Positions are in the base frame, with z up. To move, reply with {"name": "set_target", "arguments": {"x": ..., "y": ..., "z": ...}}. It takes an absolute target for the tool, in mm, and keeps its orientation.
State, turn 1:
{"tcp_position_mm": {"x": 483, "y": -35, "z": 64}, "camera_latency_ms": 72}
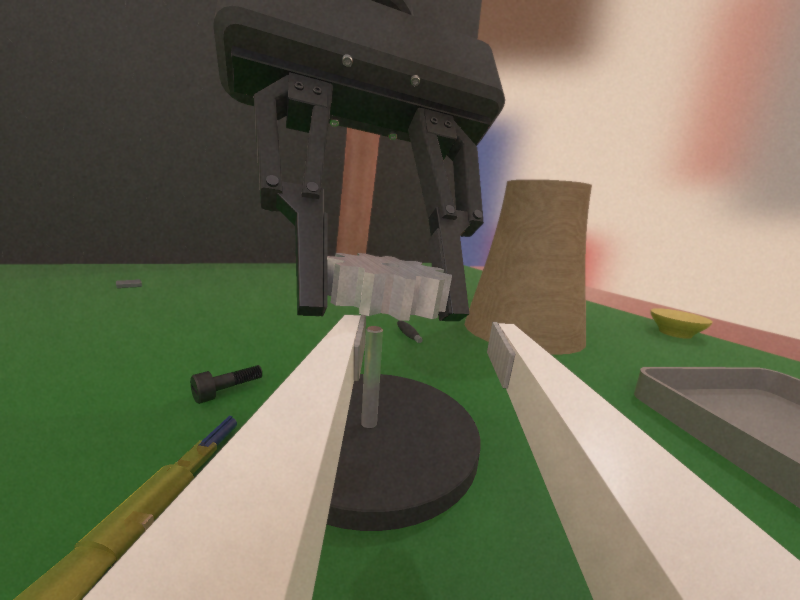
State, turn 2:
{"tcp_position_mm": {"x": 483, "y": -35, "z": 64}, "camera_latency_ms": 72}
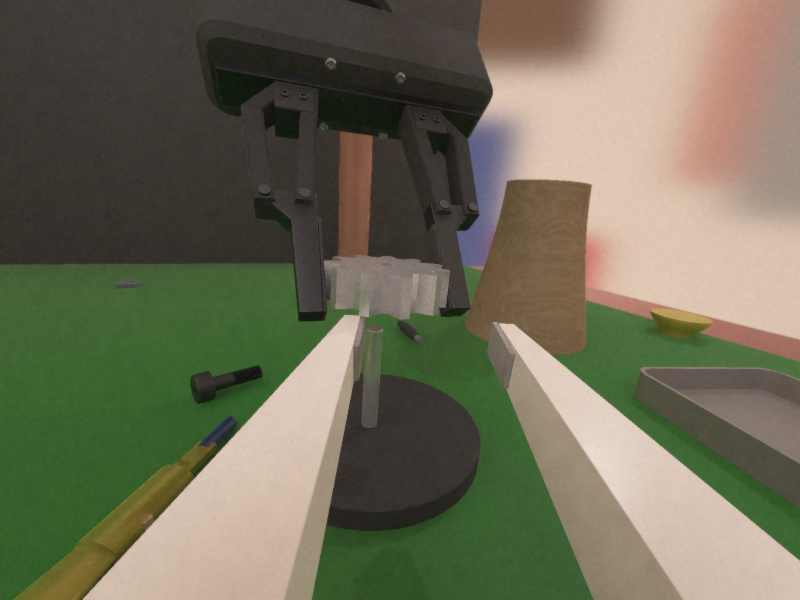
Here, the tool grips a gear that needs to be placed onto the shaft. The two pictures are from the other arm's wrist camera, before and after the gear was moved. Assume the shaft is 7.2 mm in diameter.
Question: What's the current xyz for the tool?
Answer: {"x": 483, "y": -35, "z": 64}
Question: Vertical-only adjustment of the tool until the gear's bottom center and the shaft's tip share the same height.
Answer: {"name": "set_target", "arguments": {"x": 483, "y": -35, "z": 51}}
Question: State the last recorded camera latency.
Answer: 72 ms
